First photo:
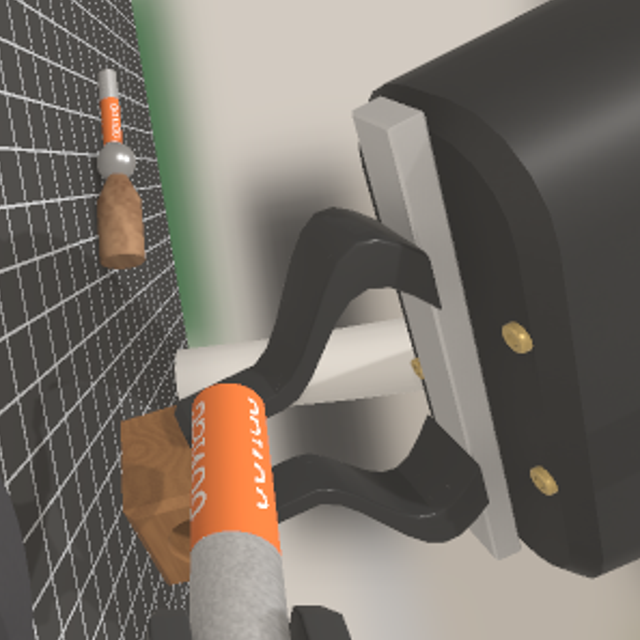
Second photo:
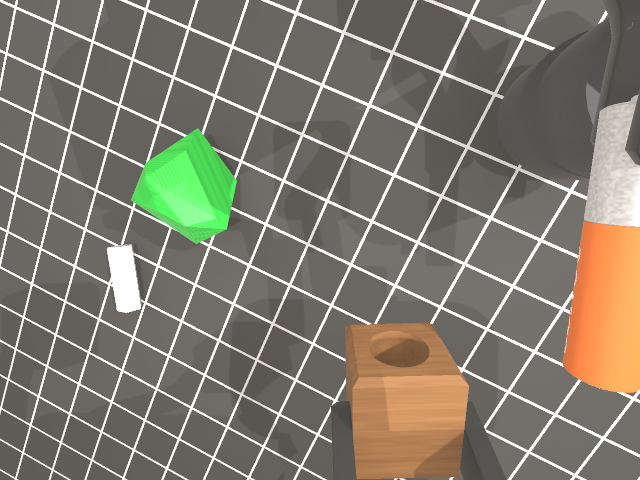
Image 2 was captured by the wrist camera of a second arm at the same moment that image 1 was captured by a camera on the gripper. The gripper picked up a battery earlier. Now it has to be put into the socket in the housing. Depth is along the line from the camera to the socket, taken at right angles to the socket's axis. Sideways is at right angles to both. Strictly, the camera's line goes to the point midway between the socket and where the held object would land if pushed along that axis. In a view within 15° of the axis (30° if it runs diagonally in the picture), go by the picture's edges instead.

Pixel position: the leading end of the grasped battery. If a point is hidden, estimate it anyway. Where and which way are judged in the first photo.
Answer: (228, 408)
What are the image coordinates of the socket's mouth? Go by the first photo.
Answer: (204, 541)
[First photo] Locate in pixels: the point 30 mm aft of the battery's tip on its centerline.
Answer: (236, 586)
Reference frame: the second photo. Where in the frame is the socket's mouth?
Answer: (398, 347)
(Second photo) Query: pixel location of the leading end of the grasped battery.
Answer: (599, 374)
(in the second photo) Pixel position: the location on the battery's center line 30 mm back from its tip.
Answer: (630, 200)
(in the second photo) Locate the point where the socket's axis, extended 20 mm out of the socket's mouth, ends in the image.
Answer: (400, 261)
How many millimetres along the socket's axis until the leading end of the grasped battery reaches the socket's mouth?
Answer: 3.4 mm
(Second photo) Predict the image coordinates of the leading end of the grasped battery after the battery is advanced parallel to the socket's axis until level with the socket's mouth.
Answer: (595, 391)
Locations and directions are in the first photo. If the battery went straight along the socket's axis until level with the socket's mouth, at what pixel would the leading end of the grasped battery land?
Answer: (224, 393)
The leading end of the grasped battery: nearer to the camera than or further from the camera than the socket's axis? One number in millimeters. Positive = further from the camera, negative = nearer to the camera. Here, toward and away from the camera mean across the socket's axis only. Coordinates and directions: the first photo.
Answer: -33.7
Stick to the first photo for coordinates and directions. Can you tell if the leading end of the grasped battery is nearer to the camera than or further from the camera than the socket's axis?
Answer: Nearer
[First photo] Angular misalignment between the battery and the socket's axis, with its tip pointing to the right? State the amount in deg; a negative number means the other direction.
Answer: +6.1
